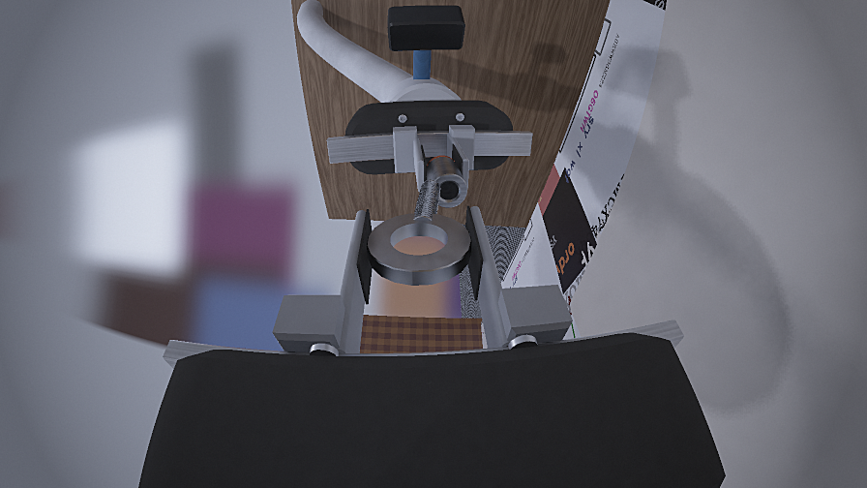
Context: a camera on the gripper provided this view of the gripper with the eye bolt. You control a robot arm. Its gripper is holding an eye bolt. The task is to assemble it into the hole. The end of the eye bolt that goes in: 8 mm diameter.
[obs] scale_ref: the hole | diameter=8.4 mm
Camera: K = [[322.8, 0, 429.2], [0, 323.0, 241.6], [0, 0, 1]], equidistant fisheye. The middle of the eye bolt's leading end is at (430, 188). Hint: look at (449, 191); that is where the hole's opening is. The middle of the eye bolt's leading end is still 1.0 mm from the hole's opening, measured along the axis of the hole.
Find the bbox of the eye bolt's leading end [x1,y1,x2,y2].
[421, 179, 440, 197]
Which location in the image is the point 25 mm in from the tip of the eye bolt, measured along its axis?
(424, 220)
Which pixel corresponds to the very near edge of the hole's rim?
(446, 182)
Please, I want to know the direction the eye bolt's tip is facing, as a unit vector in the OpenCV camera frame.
[0.09, -0.56, 0.82]
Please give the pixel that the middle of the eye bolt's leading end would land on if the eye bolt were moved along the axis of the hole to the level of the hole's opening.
(430, 187)
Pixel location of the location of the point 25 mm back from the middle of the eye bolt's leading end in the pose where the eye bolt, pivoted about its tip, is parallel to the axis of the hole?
(438, 219)
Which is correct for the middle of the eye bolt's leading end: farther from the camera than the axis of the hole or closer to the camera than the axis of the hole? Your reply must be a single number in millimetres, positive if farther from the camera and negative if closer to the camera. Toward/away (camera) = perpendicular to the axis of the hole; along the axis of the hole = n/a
-4.2
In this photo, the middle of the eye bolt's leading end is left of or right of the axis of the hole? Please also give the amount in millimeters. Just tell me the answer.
6.6 mm left
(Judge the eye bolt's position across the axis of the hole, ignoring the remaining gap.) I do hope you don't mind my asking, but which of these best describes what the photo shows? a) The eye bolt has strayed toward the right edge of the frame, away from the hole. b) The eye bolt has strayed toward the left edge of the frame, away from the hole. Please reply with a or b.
b
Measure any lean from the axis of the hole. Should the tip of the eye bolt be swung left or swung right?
It should be swung left.
